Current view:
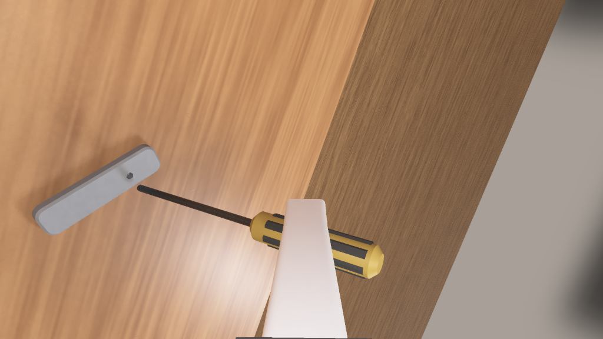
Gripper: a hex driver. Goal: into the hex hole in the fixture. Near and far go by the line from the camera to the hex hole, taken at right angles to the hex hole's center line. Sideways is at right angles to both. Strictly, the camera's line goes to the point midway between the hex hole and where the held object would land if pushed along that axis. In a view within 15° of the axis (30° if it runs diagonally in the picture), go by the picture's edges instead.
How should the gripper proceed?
Swing the hex driver's rear end 14 degrees down in the image and 5 degrees towards the camera, pivoting on its tip. Roll it 18 degrees counterclockwise, as seen from its rear end. Shift the hex driver 0.0020 m up in the image and 0.0074 m towards the camera. Then slide it straight in.
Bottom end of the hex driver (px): (139, 187)
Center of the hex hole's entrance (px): (129, 175)
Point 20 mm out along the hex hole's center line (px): (146, 188)
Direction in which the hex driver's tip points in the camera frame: [-0.87, -0.20, 0.45]
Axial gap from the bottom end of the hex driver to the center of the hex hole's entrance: 0.0038 m
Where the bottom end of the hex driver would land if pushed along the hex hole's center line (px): (136, 185)
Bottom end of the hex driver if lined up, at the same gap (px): (133, 178)
